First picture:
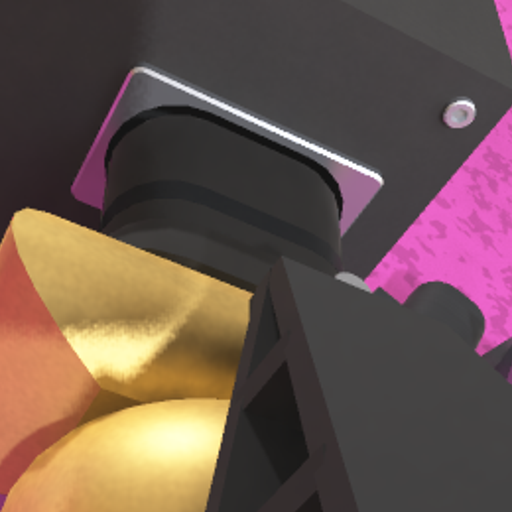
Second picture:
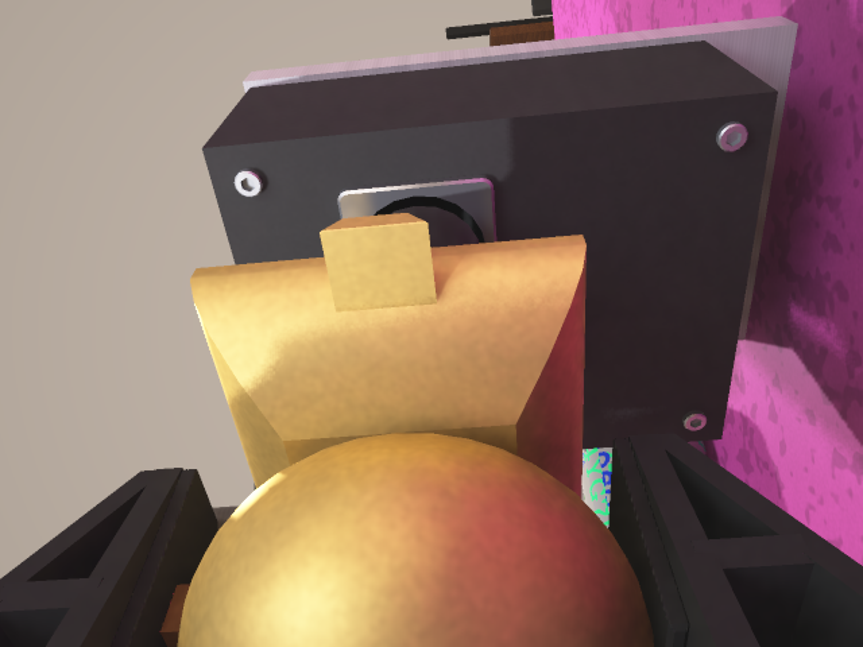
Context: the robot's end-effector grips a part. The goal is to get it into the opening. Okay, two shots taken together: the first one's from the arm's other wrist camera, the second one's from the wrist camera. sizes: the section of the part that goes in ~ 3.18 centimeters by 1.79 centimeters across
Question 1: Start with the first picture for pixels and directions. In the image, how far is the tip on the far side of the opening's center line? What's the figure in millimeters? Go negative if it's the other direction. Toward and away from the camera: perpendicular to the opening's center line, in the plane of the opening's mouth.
0.0

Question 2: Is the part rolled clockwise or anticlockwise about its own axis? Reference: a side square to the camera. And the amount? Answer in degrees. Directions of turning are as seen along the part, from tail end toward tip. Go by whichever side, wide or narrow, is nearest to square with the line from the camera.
Clockwise, 26°
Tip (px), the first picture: [225, 190]
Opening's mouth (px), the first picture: [225, 189]
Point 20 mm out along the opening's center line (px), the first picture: [223, 293]
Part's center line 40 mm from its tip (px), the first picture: [219, 421]
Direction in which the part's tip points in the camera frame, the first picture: [0.02, -0.76, 0.65]
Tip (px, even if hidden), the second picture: [427, 296]
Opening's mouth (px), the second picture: [427, 295]
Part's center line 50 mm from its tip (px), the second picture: [420, 562]
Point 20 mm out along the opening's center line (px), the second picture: [425, 373]
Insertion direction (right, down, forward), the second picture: [0.01, -0.55, 0.84]
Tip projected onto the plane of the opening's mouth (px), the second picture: [427, 295]
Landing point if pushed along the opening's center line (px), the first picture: [225, 189]
